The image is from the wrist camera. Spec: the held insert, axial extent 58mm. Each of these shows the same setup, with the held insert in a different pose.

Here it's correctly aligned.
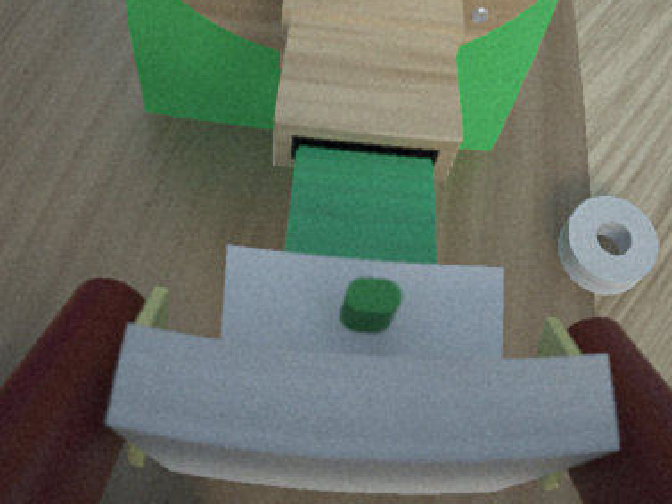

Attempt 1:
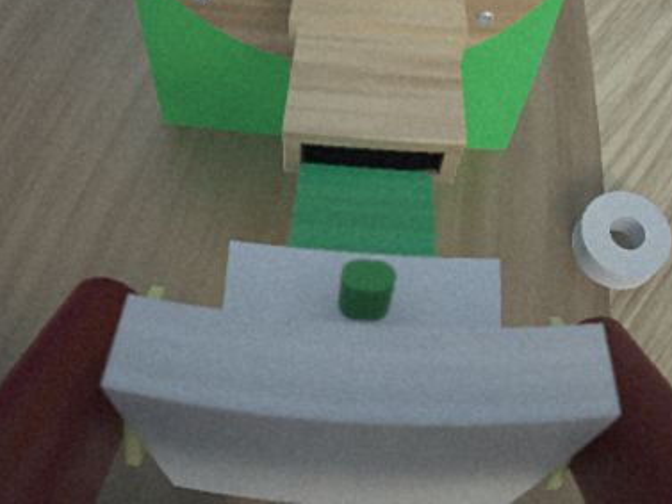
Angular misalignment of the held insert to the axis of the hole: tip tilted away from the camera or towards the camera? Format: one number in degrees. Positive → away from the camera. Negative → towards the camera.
7.9
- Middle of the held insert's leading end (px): (365, 177)
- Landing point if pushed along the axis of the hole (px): (365, 164)
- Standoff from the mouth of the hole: 3 mm

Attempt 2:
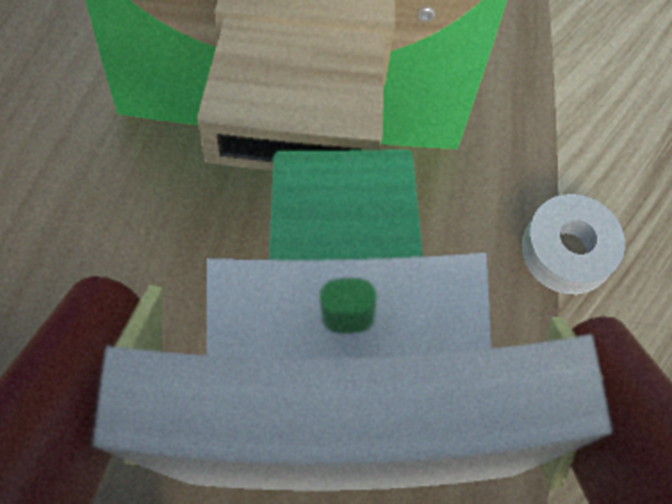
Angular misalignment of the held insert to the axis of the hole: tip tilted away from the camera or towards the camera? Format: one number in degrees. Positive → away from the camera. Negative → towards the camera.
-0.5
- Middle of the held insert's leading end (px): (343, 158)
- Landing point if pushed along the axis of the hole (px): (344, 147)
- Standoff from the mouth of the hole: 3 mm

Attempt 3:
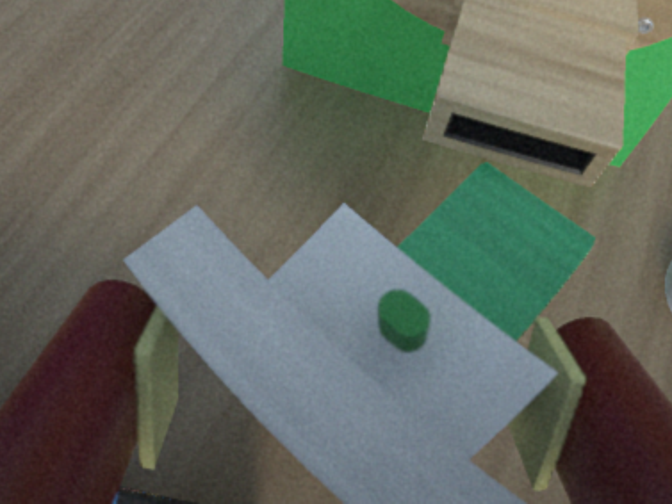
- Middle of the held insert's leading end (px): (537, 205)
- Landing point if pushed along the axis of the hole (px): (544, 164)
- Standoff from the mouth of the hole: 9 mm
